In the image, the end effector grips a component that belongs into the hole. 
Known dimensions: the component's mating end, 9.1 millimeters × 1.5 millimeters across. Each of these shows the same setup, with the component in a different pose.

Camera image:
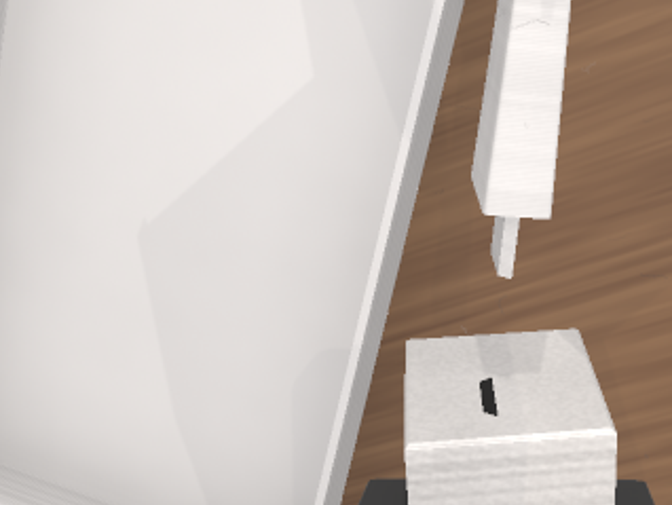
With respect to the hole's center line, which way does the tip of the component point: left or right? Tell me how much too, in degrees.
Left, 8°
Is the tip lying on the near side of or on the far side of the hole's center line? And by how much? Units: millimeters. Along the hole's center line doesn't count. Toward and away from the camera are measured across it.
Near side, 0.3 mm

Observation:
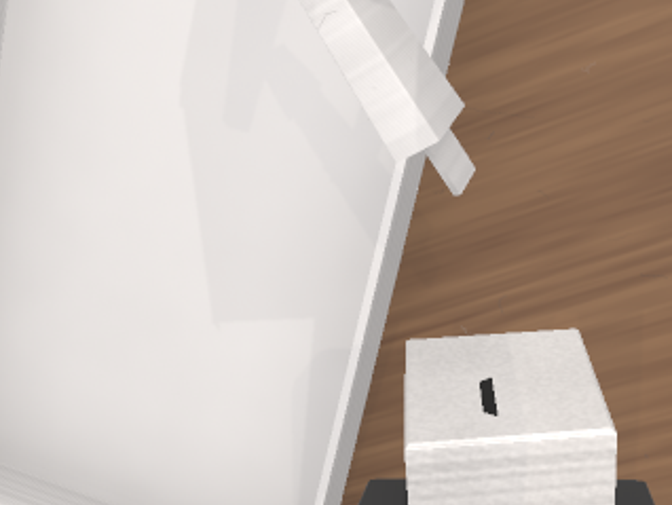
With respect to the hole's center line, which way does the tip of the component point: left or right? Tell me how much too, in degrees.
Right, 30°
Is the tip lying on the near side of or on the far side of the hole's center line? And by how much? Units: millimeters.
Far side, 23.7 mm

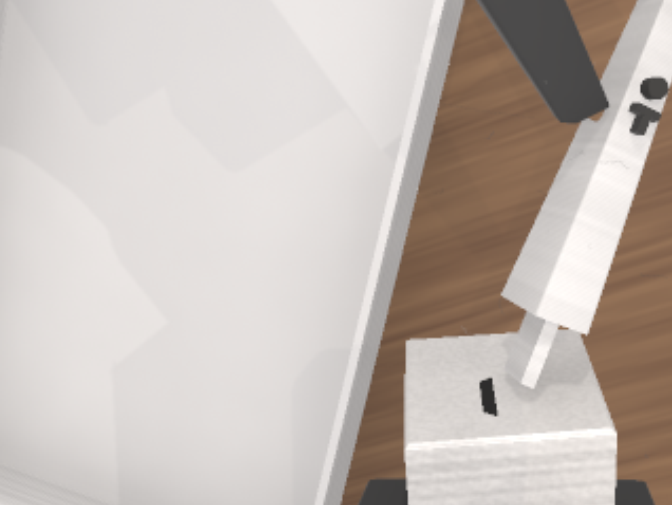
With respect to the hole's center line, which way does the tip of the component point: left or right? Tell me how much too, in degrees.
Left, 23°
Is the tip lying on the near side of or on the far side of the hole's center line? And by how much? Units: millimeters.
Far side, 0.6 mm
